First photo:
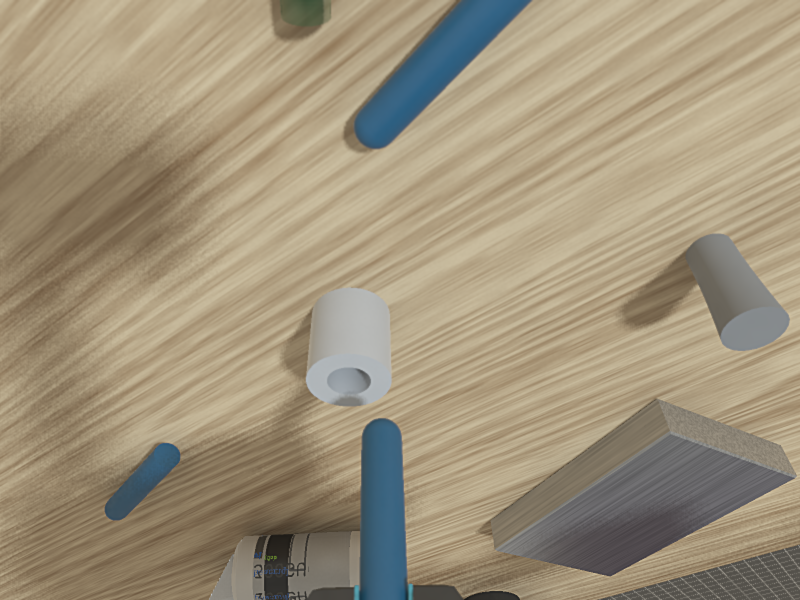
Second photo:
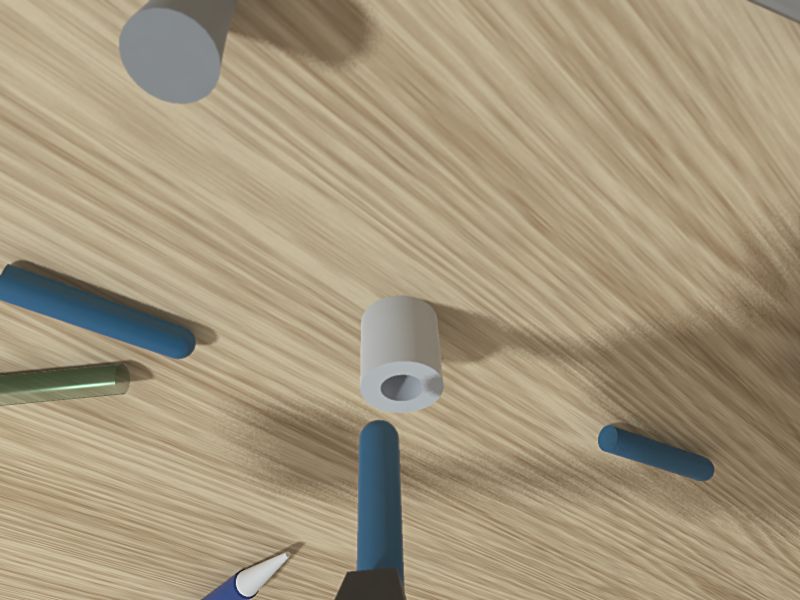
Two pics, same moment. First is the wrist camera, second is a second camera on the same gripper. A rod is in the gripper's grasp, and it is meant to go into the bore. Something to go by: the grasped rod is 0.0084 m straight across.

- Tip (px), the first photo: (381, 421)
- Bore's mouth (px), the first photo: (349, 381)
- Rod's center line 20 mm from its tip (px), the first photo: (382, 510)
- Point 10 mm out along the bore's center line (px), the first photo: (347, 417)
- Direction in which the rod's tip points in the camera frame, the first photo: [-0.03, -0.70, 0.71]
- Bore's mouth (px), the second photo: (402, 388)
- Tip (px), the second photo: (378, 423)
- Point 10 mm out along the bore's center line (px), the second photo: (403, 424)
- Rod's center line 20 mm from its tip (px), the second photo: (379, 512)
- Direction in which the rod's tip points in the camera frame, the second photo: [-0.03, -0.70, 0.71]
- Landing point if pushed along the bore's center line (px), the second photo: (378, 370)
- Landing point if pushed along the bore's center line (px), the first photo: (380, 368)

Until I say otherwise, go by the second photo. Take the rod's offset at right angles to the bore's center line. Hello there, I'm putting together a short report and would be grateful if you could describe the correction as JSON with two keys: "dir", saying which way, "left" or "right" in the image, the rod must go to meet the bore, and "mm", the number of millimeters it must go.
{"dir": "right", "mm": 5.3}

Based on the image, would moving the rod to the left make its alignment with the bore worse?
Yes

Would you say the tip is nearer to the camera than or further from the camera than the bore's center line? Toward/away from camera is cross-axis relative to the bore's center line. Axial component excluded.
Nearer
